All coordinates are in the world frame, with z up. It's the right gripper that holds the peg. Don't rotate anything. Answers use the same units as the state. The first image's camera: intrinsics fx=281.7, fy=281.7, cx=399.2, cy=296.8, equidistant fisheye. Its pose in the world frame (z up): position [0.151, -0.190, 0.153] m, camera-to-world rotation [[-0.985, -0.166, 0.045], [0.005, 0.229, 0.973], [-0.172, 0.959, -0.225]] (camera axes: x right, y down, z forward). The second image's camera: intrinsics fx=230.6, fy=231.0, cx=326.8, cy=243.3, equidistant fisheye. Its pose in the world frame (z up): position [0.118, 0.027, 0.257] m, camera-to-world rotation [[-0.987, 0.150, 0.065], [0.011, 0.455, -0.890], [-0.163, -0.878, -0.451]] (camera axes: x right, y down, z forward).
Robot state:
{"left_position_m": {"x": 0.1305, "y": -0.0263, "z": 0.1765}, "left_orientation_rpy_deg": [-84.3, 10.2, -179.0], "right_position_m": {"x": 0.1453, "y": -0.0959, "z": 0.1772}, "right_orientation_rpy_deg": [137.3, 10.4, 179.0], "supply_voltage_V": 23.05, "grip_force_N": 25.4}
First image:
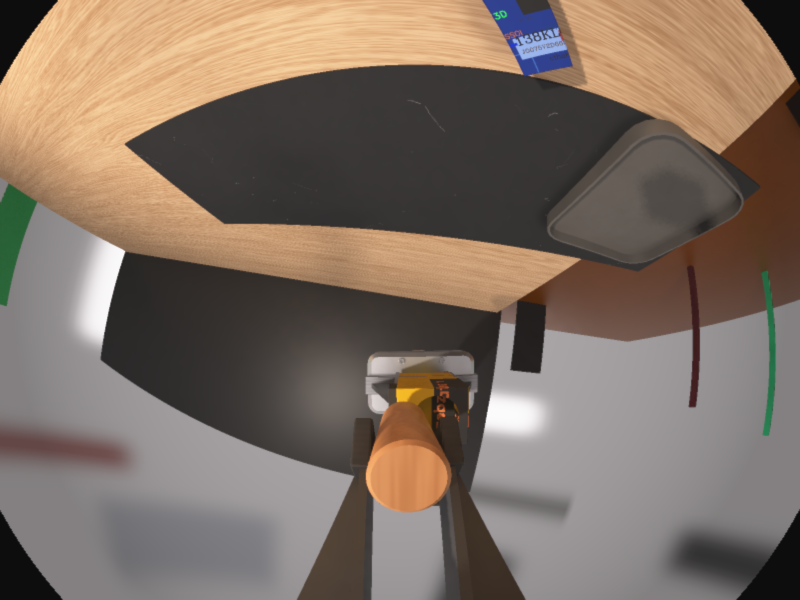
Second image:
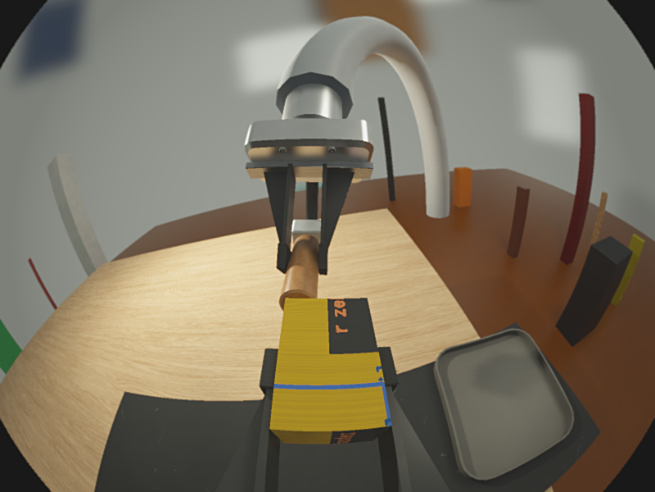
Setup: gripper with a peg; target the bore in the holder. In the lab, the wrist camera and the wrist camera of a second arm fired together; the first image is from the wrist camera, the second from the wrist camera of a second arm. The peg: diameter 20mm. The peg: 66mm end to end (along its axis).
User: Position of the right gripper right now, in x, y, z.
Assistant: {"x": 0.1453, "y": -0.0959, "z": 0.1772}
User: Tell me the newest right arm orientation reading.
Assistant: [137.3, 10.4, 179.0]
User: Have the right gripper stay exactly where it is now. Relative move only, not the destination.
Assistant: {"x": 0.0000, "y": 0.0000, "z": 0.0000}
